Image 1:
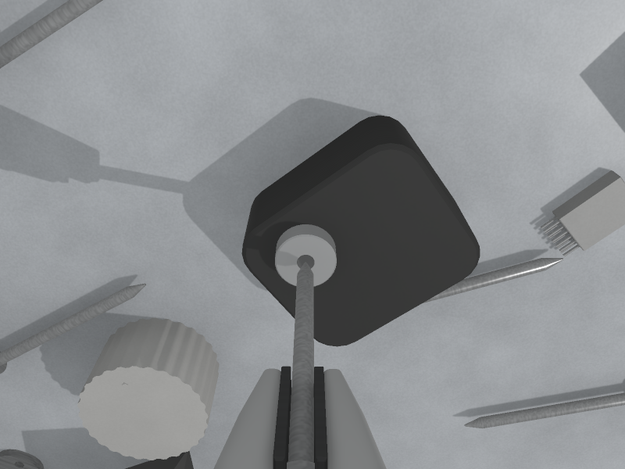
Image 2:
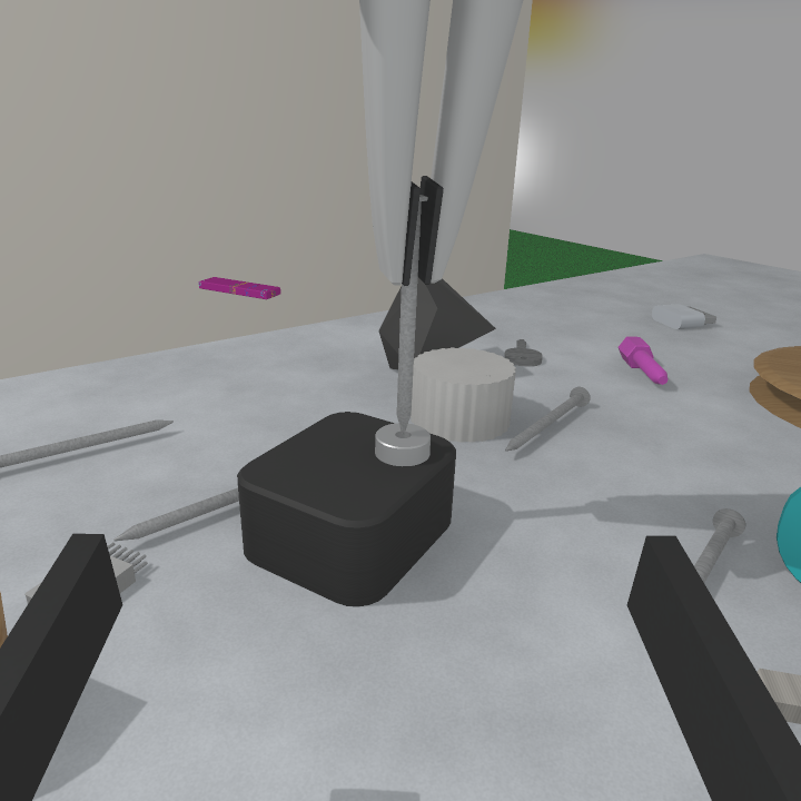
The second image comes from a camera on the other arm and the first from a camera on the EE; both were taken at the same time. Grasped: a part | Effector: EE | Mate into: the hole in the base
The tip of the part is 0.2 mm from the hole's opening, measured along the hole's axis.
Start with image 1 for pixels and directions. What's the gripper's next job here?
It's lined up and straight, so push it straight in.
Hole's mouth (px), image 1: (305, 262)
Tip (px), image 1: (305, 262)
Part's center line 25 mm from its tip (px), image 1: (304, 316)
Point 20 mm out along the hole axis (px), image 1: (305, 303)
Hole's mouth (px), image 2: (403, 434)
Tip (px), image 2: (403, 434)
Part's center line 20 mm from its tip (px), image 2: (405, 375)
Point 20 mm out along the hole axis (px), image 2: (405, 375)
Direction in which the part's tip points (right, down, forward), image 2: [-0.03, 0.91, 0.42]
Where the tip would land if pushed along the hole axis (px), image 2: (403, 434)
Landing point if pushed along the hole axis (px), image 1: (305, 262)
